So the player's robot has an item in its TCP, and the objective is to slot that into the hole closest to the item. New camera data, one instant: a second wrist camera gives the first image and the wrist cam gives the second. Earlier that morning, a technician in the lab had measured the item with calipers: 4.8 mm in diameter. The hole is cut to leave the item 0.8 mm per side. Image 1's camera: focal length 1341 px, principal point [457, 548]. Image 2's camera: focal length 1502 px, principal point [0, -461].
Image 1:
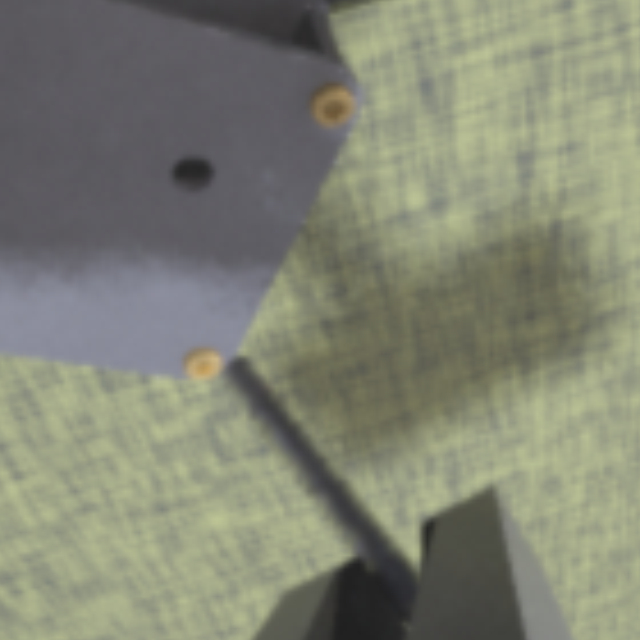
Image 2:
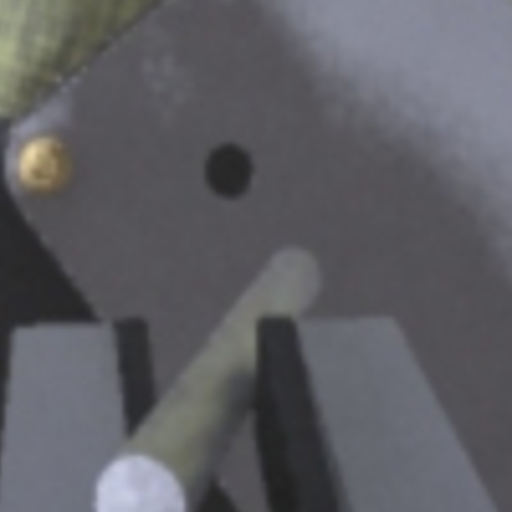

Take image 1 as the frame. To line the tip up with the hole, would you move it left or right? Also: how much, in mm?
right, 1.4 mm
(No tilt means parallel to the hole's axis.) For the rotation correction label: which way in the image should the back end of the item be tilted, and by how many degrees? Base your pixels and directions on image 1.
Left, 16°
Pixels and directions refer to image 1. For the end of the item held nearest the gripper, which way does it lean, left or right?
right
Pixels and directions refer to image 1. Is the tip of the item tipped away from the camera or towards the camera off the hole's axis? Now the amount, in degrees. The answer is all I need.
away, 7°
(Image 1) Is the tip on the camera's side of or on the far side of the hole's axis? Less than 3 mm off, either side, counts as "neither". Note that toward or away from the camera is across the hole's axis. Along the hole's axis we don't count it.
camera's side
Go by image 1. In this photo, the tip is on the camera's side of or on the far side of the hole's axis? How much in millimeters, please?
camera's side, 4.9 mm
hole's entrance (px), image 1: [192, 174]
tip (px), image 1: [237, 373]
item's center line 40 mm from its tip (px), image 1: [396, 575]
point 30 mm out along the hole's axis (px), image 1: [233, 318]
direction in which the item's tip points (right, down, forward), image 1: [-0.53, -0.62, 0.58]
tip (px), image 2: [294, 275]
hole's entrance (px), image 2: [230, 171]
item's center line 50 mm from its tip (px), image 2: [200, 417]
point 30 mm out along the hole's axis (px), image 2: [270, 199]
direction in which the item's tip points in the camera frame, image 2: [0.30, 0.27, 0.92]
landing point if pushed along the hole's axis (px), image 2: [229, 216]
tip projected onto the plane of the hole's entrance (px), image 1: [175, 150]
